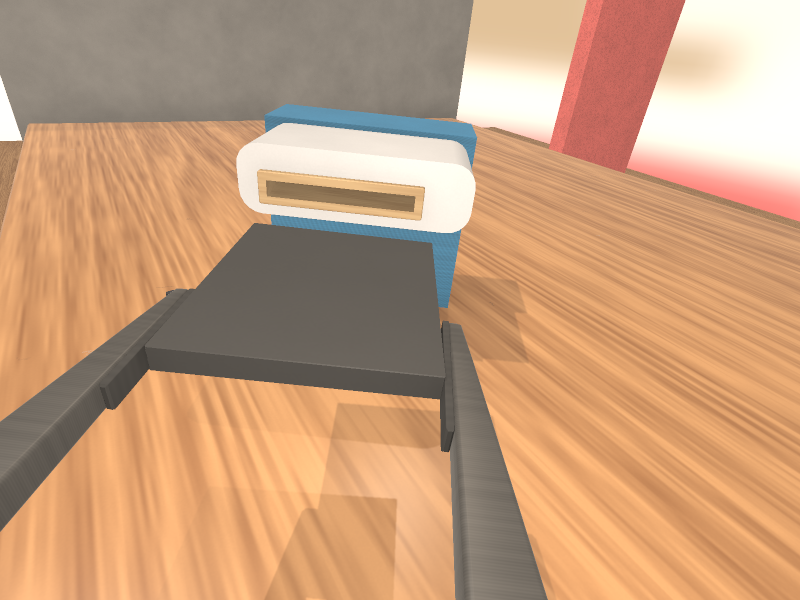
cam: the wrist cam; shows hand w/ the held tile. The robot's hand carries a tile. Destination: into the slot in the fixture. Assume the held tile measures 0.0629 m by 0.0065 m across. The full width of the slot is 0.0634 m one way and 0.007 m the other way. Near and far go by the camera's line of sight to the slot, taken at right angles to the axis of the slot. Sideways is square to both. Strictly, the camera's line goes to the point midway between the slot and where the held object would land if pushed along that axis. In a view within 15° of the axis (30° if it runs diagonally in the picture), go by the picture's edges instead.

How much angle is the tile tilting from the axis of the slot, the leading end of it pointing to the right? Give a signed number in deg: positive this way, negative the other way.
-1
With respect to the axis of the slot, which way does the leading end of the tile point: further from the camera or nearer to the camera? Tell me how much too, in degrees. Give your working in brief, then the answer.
If it were straight, the tile would be seen about 26° from end-on
It's seen about 24° from end-on
Its rear end leans 26 - 24 = 2° nearer to the camera, so its leading end points further from the camera
Answer: further, 2°
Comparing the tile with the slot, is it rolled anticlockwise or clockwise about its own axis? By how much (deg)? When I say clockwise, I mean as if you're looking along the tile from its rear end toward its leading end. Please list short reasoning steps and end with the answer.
Across its leading end, its midline runs from (254, 231) to (430, 251)
Matched to the slot, that would run from (255, 232) to (431, 249)
So it's rolled about 1° clockwise
Answer: clockwise, 1°
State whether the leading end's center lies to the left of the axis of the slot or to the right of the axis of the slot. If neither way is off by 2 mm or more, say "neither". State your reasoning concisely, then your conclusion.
Leading end at (343, 241), slot at (340, 196)
Gap along the axis ≈ 37.1 mm
Pushed straight in, it lands at (358, 206)
Its miss has a component of 20.6 px to the right
Scale that way ≈ 2.39 px/mm
Offset = 20.6 / 2.39 = 8.6 mm
Answer: right
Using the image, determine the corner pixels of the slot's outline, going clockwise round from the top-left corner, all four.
(265, 180), (415, 196), (413, 212), (266, 196)
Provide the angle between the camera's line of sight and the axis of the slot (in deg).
21°
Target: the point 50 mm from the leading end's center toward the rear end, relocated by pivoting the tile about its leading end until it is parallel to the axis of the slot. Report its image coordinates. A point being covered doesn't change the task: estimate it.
(310, 318)
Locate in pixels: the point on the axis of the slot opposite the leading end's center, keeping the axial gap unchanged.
(321, 229)
